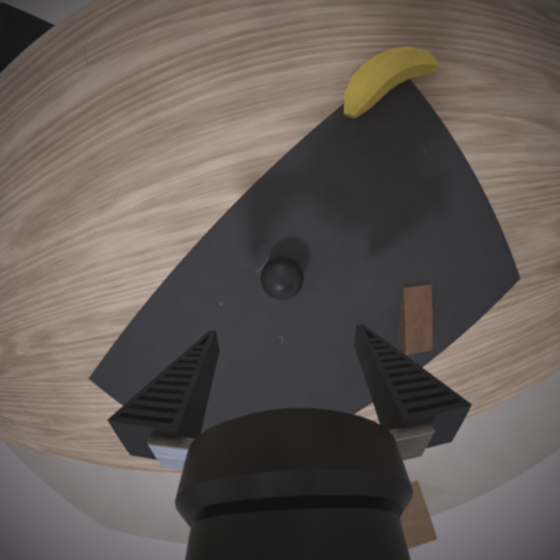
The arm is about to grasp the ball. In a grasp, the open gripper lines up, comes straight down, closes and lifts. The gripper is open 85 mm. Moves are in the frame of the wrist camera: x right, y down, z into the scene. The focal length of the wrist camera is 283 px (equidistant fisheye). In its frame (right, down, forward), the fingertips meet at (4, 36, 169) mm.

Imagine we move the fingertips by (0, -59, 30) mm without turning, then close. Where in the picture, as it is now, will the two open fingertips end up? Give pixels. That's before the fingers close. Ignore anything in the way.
(225, 249) and (344, 244)

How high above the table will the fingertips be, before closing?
15 mm

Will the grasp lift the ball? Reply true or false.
false

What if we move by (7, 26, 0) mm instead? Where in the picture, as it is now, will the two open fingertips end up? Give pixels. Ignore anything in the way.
(229, 380) and (363, 374)

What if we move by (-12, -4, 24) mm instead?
(208, 327) and (329, 323)
